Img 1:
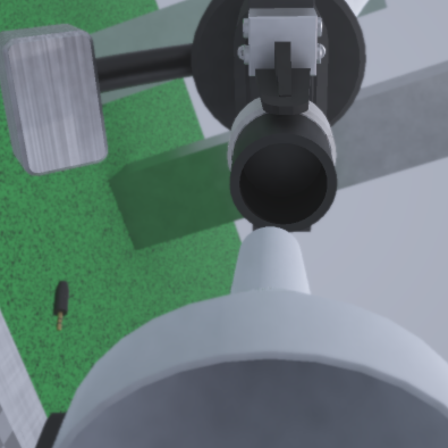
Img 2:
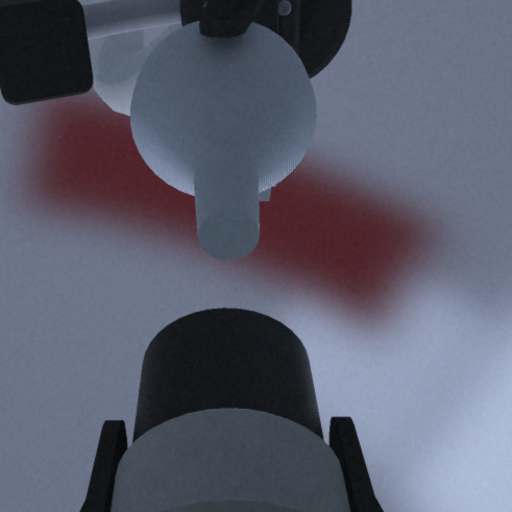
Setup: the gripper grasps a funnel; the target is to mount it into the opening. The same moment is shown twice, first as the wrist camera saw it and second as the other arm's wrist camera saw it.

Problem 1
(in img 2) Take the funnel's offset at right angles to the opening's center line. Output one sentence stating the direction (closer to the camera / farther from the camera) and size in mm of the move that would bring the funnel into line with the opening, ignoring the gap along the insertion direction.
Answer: Move it 3.2 mm farther from the camera.
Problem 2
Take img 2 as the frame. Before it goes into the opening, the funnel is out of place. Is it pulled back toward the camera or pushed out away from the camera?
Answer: Pulled back
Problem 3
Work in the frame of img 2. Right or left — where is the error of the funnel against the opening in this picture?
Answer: Right
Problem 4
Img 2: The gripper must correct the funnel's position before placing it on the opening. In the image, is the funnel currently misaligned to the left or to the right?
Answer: To the right
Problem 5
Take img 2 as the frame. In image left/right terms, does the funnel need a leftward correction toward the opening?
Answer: Yes
